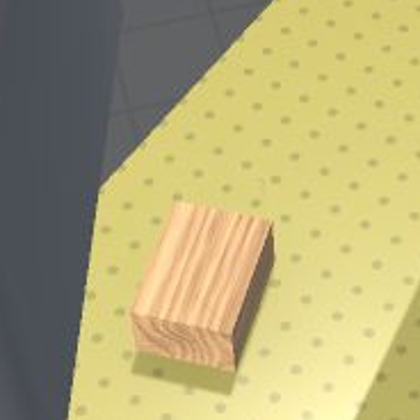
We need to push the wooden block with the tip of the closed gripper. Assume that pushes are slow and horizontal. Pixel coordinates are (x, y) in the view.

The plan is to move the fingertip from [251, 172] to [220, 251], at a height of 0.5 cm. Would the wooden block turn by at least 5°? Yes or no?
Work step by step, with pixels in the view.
In the view, it goes mostly down.
The center of mass is at [204, 285]. Projected to the push's height, it's at [205, 292].
The push's line passes through the center of mass.
Pushing down, through the center of mass, slides it with almost no turn.
Answer: No
